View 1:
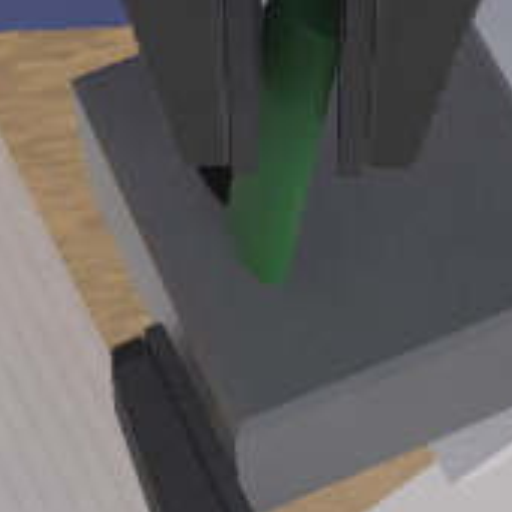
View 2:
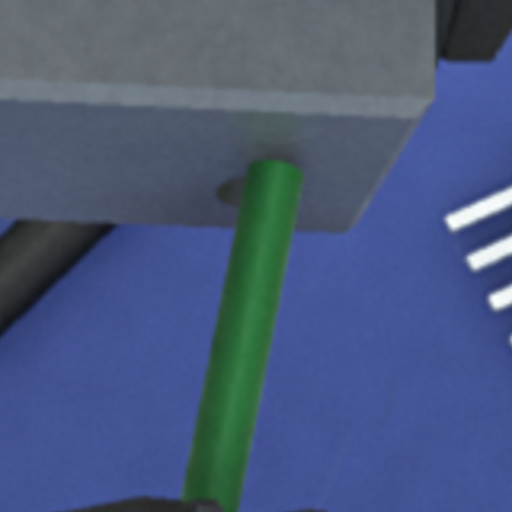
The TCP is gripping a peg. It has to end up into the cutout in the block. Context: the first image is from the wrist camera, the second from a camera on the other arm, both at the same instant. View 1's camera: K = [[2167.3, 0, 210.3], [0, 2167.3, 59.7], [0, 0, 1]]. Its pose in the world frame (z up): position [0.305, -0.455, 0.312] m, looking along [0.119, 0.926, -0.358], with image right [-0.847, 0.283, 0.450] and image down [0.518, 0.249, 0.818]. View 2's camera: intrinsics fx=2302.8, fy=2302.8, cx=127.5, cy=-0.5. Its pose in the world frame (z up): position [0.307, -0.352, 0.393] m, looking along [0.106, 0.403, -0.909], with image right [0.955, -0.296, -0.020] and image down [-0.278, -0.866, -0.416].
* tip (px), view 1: [257, 242]
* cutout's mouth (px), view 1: [226, 161]
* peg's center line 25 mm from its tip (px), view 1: [302, 24]
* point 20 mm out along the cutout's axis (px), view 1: [216, 17]
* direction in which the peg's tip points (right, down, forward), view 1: [-0.10, 0.60, 0.79]
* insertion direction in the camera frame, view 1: [0.04, 0.50, 0.86]
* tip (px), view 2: [275, 173]
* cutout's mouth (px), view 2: [252, 192]
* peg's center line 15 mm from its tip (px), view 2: [223, 433]
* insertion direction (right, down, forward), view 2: [0.04, -0.95, 0.30]
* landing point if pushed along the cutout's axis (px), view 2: [275, 164]
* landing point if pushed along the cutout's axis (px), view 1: [257, 246]
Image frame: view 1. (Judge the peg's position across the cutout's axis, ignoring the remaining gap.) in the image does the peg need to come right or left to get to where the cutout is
left
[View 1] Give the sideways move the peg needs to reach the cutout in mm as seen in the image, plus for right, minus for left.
-1.9 mm
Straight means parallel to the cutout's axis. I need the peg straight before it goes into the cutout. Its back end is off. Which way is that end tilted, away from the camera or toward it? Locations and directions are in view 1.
Away from the camera.
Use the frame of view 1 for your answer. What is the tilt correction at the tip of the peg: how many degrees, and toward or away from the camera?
7° away from the camera
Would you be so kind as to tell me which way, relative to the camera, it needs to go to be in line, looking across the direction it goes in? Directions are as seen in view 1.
Away from the camera
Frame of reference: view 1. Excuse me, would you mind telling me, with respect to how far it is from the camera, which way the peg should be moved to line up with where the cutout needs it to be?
Farther from the camera
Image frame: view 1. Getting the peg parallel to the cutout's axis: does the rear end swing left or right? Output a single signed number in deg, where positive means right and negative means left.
-8
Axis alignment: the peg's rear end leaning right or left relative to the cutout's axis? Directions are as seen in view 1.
right
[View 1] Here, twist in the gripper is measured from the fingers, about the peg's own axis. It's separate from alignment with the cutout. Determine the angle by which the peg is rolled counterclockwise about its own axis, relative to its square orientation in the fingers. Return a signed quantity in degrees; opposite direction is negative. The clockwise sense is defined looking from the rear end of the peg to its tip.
26
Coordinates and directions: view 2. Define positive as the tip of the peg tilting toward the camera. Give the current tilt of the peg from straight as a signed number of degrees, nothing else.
3
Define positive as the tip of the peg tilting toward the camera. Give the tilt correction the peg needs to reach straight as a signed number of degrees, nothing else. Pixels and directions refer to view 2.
-3
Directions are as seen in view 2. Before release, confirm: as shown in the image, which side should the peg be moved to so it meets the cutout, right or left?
Left
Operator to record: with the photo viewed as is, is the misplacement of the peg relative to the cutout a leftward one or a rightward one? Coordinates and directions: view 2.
Rightward
